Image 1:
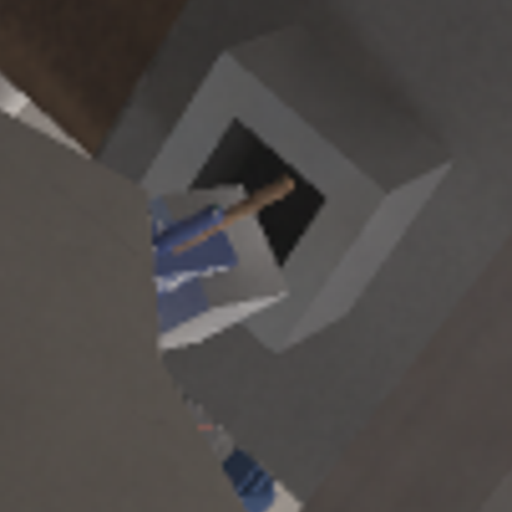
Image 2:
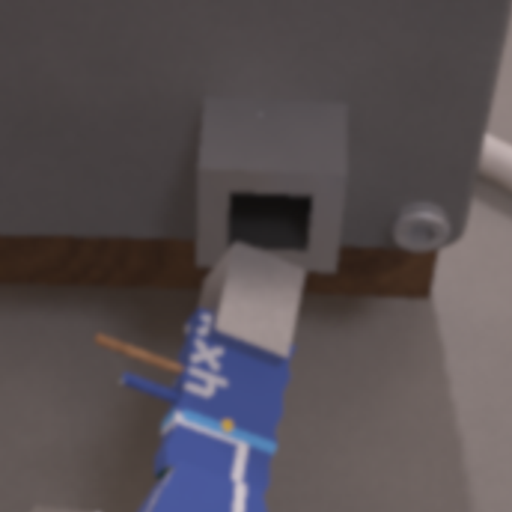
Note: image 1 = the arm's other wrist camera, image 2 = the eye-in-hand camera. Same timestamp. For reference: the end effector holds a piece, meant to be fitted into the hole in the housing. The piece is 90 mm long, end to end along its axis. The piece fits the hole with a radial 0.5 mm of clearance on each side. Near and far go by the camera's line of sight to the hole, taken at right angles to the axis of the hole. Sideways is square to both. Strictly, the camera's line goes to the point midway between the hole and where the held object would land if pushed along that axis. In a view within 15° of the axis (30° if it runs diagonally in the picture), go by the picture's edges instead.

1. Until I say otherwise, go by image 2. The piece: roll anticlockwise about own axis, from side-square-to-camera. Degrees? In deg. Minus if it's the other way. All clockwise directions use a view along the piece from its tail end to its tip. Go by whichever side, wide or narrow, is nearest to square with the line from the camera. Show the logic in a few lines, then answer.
Across its tip, its midline runs from [220, 258] to [289, 286]
Square to the camera, that would run from [217, 264] to [292, 280]
So it's rolled about 17° clockwise
Answer: -17
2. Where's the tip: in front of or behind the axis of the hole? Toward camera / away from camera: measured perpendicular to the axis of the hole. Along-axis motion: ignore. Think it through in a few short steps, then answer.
Image 2: tip at [255, 272], hole at [269, 222]
Image 1: tip at [222, 263], hole at [250, 204]
Let g be the gap along the axis, d the offset away from image 2's camera, and s the offset to the right in image 2
s ≈ -1.2 mm
In image 2 it looks 5.0 mm out along the axis: 0.73 g + 0.68 d = 5.0
In image 1 it looks 2.7 mm across the axis (down is positive): -0.89 d + 0.46 s = 2.7
Solving: g = 10.3 mm, d = -3.7 mm
Answer: In front
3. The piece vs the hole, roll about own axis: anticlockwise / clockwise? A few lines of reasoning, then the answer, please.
Across its tip, its midline runs from [220, 258] to [289, 286]
Matched to the hole, that would run from [217, 267] to [292, 278]
So it's rolled about 23° clockwise
Answer: Clockwise
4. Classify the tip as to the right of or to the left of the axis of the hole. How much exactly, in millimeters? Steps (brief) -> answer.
Tip at [255, 272], hole at [269, 222]
Gap along the axis ≈ 10.2 mm
Pushed straight in, it lands at [258, 197]
Its miss has a component of 11.8 px to the left
Scale that way ≈ 9.82 px/mm
Offset = 11.8 / 9.82 = 1.2 mm
Answer: Left, 1.2 mm
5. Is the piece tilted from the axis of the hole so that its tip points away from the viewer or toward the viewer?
Toward
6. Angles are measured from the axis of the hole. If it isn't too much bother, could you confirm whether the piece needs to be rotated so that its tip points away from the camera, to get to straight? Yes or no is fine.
Yes
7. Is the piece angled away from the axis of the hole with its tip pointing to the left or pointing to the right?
Right
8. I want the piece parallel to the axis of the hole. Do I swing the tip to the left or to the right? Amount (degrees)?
Left, 8°
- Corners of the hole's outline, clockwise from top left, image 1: [235, 116], [328, 198], [265, 291], [174, 209]
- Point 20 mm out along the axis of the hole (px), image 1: [91, 279]
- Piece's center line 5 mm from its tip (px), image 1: [183, 270]
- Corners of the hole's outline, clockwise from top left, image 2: [229, 191], [313, 195], [308, 251], [227, 247]
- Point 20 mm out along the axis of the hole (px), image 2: [263, 375]
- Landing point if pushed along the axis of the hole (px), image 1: [298, 225]
